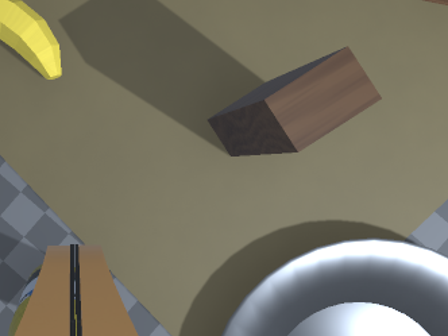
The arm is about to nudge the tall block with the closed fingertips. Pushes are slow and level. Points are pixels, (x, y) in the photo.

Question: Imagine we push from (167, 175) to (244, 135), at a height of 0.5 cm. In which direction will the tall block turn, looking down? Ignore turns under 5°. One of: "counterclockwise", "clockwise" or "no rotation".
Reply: counterclockwise

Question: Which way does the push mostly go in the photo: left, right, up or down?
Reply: right
